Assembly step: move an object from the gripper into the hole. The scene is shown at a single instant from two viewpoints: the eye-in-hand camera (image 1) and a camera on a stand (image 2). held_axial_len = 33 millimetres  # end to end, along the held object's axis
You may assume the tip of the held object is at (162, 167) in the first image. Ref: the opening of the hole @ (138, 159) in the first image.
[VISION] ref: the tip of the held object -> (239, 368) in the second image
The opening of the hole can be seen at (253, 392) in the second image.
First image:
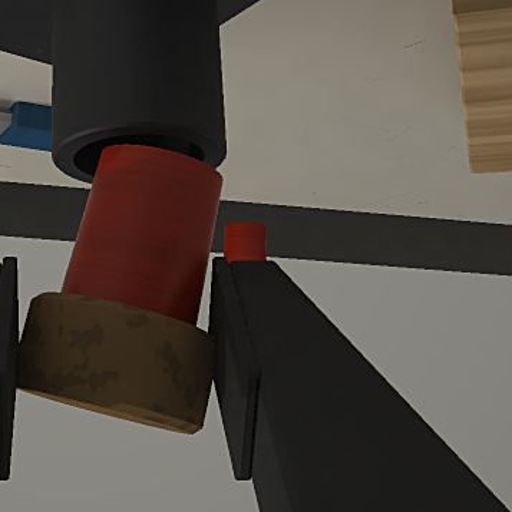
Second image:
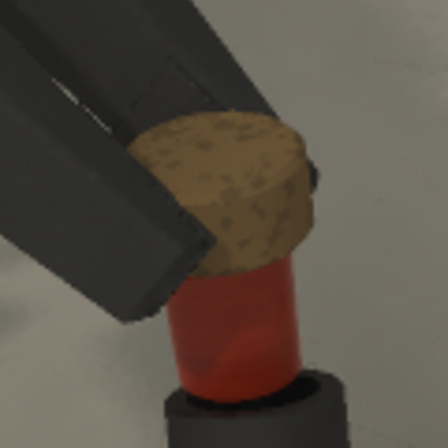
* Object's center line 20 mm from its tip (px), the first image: (127, 310)
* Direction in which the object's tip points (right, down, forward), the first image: [0.25, -0.93, 0.26]
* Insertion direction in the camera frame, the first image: [0.00, -0.93, 0.37]
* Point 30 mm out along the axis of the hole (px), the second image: (231, 175)
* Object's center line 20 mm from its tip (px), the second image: (222, 239)
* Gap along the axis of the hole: 2.4 mm
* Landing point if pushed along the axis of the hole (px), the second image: (241, 385)
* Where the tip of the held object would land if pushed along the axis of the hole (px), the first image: (161, 151)
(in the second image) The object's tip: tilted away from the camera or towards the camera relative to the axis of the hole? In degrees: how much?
15° away
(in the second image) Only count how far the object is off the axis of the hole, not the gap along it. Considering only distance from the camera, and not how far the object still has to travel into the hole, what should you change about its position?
Move it closer to the camera
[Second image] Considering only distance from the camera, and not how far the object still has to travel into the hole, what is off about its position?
It is too far from the camera
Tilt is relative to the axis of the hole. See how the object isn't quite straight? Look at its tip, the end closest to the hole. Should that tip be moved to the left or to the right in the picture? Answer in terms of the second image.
Left
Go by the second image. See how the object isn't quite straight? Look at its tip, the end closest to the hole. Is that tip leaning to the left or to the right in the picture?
Right
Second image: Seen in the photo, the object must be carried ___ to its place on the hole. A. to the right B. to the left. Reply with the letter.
A
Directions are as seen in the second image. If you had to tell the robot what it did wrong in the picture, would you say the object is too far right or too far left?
I'd say it's too far left.
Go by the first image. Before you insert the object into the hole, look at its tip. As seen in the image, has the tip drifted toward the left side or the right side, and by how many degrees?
The right side, 15 degrees
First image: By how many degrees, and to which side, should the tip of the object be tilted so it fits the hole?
15° to the left
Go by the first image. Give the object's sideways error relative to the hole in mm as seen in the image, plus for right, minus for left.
+3.1 mm
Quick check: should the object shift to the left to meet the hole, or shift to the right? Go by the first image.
It should shift to the left.
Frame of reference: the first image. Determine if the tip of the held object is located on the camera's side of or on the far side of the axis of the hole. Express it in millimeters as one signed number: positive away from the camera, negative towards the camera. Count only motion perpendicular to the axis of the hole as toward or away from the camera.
-3.0
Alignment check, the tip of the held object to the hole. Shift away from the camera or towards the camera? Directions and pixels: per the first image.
Away
